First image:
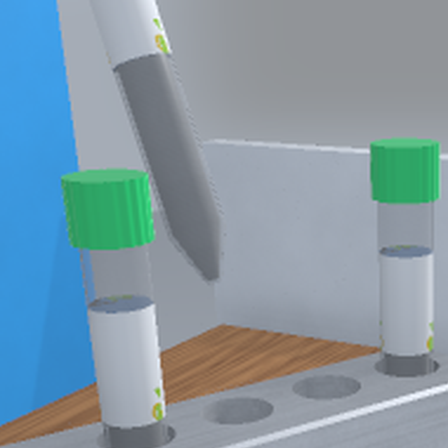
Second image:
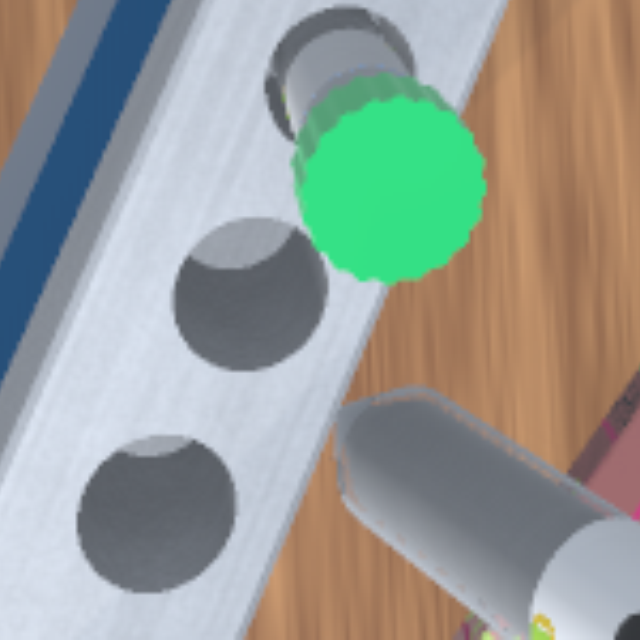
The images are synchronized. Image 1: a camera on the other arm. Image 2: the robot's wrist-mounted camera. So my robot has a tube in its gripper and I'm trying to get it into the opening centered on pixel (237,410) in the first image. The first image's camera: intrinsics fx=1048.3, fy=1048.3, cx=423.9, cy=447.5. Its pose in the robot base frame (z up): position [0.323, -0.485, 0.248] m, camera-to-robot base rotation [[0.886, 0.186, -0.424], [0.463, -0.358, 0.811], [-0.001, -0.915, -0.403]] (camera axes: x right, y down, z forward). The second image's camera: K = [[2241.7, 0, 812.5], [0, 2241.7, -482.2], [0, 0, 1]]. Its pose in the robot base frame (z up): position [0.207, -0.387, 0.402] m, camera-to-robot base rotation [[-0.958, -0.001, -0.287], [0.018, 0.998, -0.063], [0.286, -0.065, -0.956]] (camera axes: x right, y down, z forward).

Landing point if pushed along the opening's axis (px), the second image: x=327, y=341
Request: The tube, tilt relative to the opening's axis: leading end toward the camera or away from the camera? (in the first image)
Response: Toward
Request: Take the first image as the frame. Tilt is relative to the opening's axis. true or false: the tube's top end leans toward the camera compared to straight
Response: false
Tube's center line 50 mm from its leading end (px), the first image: x=132, y=32
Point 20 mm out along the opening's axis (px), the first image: x=229, y=316
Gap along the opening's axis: 24.6 mm
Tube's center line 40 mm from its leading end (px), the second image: x=572, y=580
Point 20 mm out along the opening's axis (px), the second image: x=261, y=352
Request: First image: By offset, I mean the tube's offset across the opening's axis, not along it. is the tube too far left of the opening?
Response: yes
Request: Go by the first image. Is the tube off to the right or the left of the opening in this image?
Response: The left
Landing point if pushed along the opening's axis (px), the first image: x=224, y=396
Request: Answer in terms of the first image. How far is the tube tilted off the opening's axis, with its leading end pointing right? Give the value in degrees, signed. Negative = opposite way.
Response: +13
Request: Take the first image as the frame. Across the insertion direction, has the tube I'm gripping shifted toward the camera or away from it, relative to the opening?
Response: It has shifted away from the camera.
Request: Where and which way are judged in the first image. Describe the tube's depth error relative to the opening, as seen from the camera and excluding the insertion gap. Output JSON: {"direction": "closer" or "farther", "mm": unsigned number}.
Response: {"direction": "farther", "mm": 8.8}
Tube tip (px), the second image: x=349, y=419
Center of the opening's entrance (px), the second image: x=251, y=293
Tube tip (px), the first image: x=214, y=283
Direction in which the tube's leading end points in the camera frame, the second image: [-0.59, 0.02, 0.81]
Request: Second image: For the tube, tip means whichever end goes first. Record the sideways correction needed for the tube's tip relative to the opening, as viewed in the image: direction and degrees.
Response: Right, 18°
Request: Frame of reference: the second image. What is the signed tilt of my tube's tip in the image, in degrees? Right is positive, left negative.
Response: -18°
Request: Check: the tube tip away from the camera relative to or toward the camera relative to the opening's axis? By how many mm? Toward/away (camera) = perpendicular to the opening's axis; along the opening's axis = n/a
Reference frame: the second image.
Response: Away, 6.8 mm
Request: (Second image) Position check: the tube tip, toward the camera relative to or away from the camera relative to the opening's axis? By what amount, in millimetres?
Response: Away, 6.8 mm
